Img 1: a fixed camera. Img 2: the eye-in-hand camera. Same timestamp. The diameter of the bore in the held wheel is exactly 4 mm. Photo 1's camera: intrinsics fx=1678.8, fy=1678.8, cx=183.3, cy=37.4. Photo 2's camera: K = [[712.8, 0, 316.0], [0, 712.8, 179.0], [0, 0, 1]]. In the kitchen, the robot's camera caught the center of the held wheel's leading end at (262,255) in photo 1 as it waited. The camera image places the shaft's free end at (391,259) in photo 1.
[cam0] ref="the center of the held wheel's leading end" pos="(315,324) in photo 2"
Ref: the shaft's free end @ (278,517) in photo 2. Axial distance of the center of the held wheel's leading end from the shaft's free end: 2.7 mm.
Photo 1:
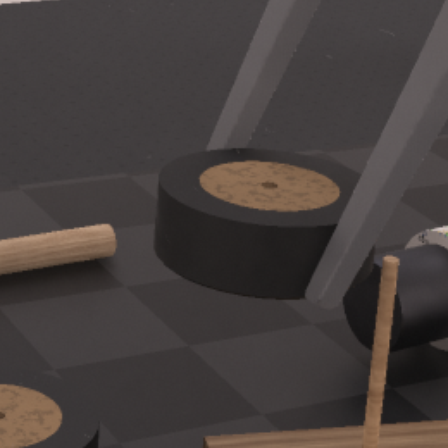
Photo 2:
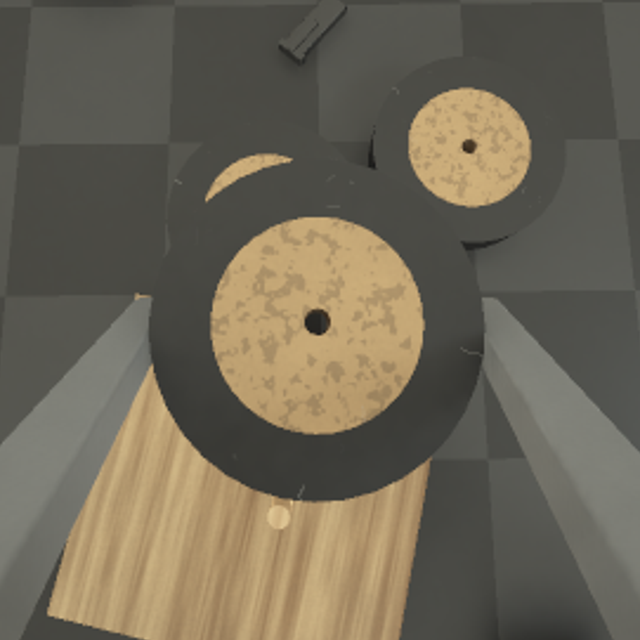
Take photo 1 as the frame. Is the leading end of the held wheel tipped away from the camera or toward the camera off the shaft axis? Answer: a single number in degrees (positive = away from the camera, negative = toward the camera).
-1

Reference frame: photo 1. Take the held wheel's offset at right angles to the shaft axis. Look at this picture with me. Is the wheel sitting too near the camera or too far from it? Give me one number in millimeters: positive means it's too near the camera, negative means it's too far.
+12.5 mm

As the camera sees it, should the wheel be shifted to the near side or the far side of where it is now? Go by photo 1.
the far side
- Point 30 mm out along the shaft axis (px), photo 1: (404,138)
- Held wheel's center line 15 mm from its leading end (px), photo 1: (268,193)
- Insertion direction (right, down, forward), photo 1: [-0.07, 0.96, 0.28]
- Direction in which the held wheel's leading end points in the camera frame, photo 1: [-0.08, 0.96, 0.26]
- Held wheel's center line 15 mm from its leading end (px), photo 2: (317,322)
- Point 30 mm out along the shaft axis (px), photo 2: (266,572)
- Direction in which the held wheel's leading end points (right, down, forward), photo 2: [-0.02, 0.22, 0.98]
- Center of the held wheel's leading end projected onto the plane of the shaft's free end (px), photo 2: (315,324)
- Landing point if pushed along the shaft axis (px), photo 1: (261,266)
